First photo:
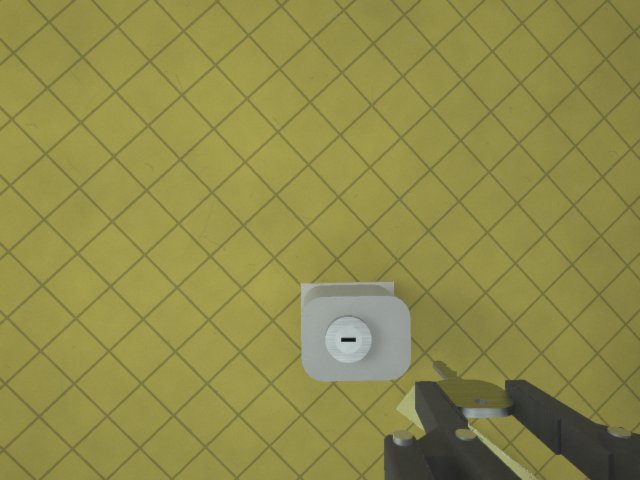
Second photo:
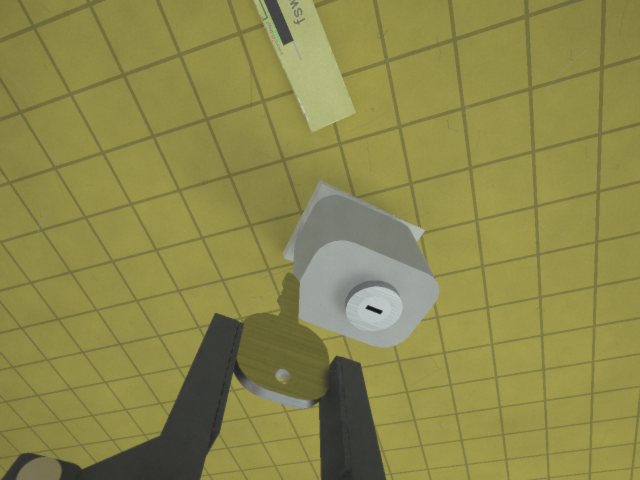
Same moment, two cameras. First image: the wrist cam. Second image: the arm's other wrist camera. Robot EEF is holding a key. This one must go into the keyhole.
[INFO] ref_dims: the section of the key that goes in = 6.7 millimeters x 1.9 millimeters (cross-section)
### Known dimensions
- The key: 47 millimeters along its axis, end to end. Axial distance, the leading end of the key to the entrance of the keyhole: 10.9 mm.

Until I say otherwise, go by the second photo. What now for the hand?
Move the key 28 mm right and 27 mm farther from the camera. Then slide it straight in.
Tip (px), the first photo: (438, 362)
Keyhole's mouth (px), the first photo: (348, 339)
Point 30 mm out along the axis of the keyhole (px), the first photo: (355, 360)
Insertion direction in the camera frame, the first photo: [0.00, -0.01, 1.00]
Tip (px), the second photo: (289, 275)
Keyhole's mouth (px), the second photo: (374, 309)
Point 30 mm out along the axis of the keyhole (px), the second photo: (388, 371)
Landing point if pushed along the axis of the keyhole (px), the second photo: (291, 257)
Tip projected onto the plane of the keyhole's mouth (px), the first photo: (430, 355)
